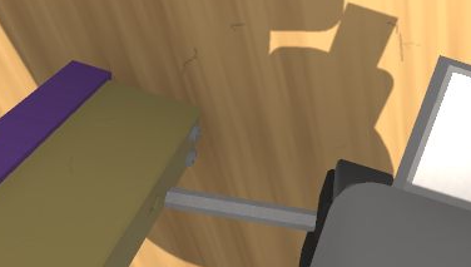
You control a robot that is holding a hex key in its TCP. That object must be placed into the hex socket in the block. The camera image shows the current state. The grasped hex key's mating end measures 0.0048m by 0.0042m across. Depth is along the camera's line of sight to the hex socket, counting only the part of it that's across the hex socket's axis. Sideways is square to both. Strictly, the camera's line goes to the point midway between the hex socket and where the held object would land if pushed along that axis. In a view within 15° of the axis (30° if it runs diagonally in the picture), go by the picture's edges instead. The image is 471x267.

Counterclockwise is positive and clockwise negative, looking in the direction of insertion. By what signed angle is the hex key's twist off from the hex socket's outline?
-18°

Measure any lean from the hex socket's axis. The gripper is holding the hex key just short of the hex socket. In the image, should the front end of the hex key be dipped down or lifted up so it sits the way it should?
up

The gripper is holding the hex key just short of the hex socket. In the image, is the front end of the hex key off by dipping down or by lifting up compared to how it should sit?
down

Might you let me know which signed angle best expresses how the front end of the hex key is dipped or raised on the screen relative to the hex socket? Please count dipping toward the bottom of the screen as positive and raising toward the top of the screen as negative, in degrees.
+7°

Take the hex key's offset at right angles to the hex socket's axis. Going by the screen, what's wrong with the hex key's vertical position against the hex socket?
It's high

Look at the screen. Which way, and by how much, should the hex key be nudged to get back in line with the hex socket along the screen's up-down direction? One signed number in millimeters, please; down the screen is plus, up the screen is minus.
+2.8 mm

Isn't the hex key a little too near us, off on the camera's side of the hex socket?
No

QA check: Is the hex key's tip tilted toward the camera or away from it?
The tip is tilted 9° away from the camera.
